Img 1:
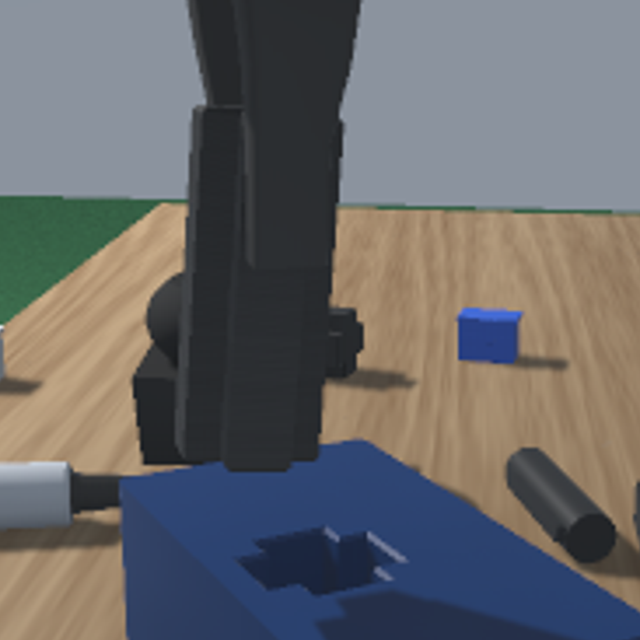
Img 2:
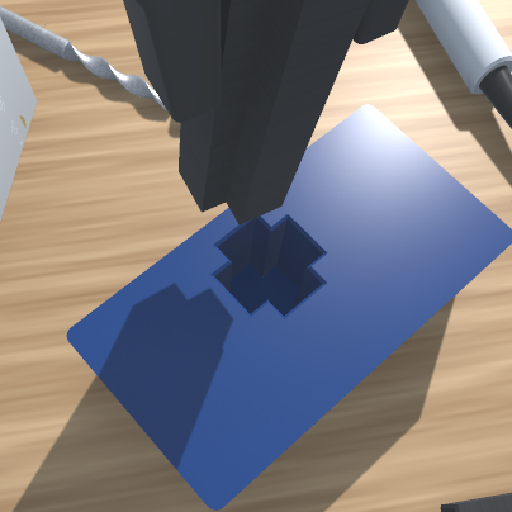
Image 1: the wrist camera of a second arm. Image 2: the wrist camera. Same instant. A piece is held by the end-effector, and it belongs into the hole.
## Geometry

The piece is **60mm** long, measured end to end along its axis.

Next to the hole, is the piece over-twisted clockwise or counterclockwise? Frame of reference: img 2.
clockwise

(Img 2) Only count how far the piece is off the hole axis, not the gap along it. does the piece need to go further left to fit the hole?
no

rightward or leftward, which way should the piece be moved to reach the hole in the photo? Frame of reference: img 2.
rightward

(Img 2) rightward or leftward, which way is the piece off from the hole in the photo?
leftward

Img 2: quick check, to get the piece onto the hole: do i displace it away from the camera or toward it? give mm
toward the camera, 9 mm

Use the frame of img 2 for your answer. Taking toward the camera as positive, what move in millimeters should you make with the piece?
9 mm

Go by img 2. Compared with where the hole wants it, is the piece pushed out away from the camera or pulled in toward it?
Pushed out

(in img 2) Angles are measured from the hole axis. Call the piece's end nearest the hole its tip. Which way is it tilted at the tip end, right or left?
left

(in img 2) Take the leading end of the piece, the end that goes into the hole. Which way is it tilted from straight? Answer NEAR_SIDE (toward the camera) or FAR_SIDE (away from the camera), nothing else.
FAR_SIDE

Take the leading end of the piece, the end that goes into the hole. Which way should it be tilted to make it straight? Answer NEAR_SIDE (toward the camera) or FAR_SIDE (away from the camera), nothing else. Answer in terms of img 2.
NEAR_SIDE
